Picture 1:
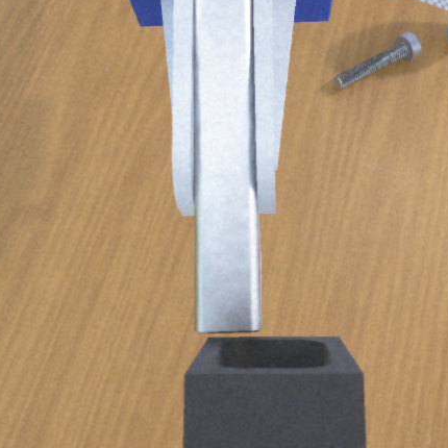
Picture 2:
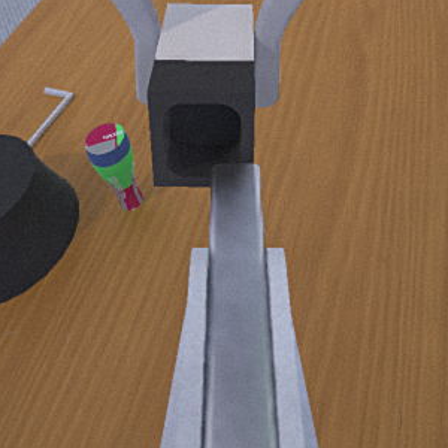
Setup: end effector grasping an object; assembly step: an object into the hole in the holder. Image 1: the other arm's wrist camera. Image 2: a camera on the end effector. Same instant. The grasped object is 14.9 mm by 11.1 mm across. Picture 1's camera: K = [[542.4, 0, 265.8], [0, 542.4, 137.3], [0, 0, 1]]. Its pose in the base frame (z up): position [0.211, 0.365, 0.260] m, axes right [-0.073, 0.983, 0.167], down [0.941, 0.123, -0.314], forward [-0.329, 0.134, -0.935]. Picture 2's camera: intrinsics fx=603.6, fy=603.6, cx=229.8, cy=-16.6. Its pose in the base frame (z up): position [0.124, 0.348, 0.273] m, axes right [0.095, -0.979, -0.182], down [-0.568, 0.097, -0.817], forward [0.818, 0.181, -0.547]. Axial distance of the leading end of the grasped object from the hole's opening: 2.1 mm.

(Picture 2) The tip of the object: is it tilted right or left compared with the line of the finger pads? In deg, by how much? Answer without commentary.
0°
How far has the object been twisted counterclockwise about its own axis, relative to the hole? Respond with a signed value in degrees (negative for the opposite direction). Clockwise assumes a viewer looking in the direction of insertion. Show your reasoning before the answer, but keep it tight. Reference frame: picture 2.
Across its tip, its midline runs from (211, 187) to (259, 187)
Matched to the hole, that would run from (211, 187) to (259, 187)
So it's rolled about 0°
So: 0
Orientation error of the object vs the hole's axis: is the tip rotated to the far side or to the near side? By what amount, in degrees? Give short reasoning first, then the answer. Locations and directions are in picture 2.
Tip at (235, 187)
50 mm back along its center line: (239, 426)
If it were straight, that would be at (232, 425)
The difference has a component of 0.8 px to the far side
At about 3.74 px/mm, that's 0.8 / 3.74 = 0.2 mm
Its back end leans asin(0.2 / 50) = 0° that way
So: 0°
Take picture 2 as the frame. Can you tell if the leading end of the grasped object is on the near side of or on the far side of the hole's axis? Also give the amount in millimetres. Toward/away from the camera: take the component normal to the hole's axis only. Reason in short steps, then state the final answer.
Picture 2: tip at (235, 187), hole at (202, 141)
Picture 1: tip at (230, 326), hole at (273, 352)
Let g be the gap along the axis, d the offset away from picture 2's camera, and s the offset to the right in picture 2
s ≈ 8.1 mm
In picture 2 it looks 9.5 mm out along the axis: 0.65 g + 0.76 d - 0.03 s = 9.5
In picture 1 it looks 4.3 mm out along the axis: 0.98 g + 0.19 d + 0.01 s = 4.3
Solving: g = 2.2 mm, d = 11.0 mm
So: far side, 11.0 mm
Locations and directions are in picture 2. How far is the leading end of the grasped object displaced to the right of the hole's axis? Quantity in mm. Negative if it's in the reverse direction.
8.1
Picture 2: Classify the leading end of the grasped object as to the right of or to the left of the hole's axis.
right
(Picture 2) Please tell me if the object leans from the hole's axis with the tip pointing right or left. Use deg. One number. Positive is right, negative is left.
-1
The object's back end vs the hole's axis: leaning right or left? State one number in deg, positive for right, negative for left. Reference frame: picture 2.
1
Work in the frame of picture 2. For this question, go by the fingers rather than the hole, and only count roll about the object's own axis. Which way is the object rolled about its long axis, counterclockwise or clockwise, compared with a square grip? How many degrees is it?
0°
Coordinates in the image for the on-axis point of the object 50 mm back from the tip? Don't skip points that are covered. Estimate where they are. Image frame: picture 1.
(226, 56)
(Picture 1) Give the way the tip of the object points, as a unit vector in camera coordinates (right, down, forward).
[0.03, 0.98, -0.19]
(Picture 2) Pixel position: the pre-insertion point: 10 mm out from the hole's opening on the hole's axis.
(199, 173)
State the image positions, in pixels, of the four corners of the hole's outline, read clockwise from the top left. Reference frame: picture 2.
(161, 103), (241, 104), (240, 177), (166, 176)
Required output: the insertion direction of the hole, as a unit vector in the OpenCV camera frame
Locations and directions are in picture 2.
[0.02, -0.44, 0.90]
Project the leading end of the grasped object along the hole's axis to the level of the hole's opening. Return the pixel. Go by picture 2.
(235, 180)
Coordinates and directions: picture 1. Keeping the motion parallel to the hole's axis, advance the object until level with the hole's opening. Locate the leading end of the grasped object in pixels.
(230, 338)
